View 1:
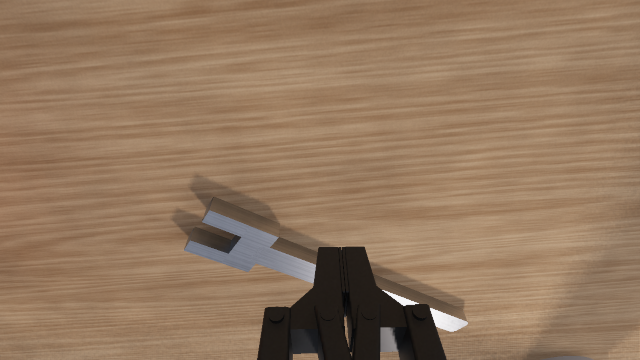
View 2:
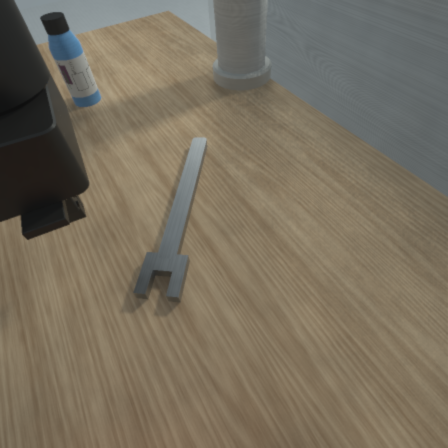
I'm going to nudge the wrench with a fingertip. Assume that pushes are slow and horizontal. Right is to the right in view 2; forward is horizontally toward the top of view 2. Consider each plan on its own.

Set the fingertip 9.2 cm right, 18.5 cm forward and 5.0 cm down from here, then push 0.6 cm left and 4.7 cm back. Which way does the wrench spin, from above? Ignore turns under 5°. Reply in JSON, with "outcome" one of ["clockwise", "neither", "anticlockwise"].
{"outcome": "neither"}

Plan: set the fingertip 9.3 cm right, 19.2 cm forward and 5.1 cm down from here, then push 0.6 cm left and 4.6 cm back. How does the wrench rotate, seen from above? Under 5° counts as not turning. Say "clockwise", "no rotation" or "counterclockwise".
no rotation

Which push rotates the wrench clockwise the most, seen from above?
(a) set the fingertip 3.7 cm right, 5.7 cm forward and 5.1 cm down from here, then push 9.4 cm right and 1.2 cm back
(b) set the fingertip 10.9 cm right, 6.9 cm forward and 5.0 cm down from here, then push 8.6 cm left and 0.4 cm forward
(a)

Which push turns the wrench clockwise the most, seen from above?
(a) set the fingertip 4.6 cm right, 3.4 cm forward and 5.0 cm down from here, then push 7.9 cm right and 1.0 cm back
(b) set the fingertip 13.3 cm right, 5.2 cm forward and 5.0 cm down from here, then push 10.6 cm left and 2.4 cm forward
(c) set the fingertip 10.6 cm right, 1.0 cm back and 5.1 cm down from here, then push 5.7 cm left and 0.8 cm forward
(c)

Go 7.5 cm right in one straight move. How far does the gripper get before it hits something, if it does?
All the way

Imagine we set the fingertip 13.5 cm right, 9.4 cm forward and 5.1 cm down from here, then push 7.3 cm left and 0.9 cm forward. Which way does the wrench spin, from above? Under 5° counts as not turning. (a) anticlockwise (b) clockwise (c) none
a

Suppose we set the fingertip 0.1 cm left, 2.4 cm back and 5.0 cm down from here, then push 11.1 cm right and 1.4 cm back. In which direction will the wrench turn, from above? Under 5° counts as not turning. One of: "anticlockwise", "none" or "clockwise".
anticlockwise

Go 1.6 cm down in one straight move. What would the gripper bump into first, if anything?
Nothing

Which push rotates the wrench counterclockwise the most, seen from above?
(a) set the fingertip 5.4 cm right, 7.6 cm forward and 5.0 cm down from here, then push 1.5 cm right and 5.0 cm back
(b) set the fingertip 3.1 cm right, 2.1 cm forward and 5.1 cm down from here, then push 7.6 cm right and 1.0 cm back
(b)
